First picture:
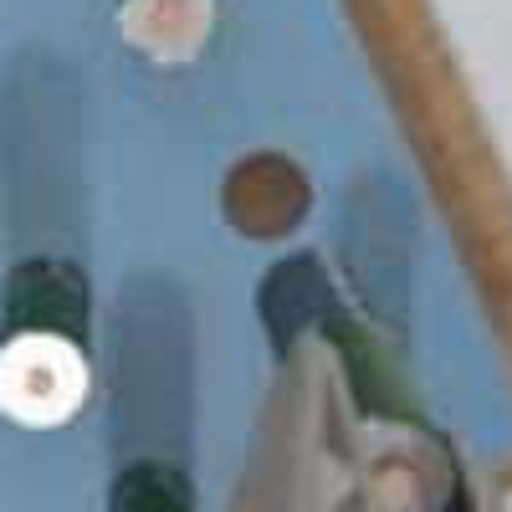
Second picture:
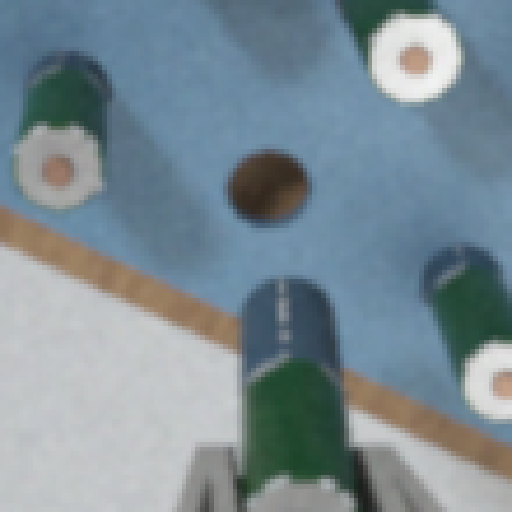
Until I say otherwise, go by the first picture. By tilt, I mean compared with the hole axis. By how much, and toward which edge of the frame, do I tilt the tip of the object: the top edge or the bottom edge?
2° toward the bottom edge
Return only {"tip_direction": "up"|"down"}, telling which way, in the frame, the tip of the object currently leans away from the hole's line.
{"tip_direction": "up"}
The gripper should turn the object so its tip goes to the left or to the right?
So the tip goes to the right.
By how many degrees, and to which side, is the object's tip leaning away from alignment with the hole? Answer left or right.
2 degrees, left
